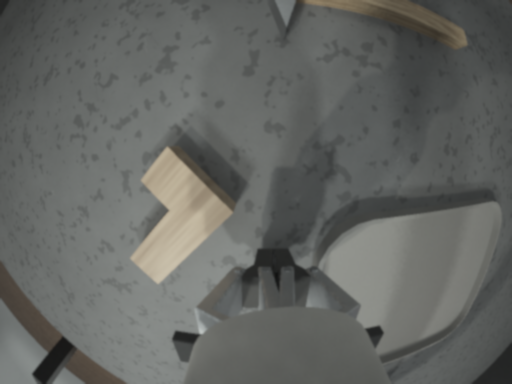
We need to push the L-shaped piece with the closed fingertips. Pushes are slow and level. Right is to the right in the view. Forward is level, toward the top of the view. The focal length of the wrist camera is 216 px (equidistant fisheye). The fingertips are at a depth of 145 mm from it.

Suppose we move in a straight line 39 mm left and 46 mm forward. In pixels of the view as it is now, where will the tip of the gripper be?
(213, 198)

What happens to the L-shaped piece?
It slides, and turns counterclockwise by about 35° (seen from above).
